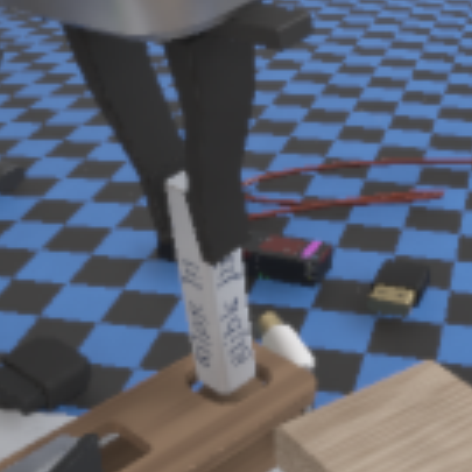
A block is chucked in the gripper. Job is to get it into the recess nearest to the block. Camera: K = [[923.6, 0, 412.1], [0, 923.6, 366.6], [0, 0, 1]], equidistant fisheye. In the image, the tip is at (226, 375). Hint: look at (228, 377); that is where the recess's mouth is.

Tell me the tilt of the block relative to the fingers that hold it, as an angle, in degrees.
7 deg
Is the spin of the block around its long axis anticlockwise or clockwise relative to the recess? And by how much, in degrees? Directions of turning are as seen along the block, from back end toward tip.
Hard to tell from this view: somewhere between 8 deg clockwise and 22 deg anticlockwise. A closer look or another angle would help.
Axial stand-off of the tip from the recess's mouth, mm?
1 mm
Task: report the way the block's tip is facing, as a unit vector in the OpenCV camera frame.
[0.00, 0.78, 0.63]
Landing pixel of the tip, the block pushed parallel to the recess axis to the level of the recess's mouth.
(226, 377)
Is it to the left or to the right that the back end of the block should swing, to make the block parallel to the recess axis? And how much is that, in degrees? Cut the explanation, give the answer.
right, 4 deg
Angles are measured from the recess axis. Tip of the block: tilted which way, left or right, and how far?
4° to the right
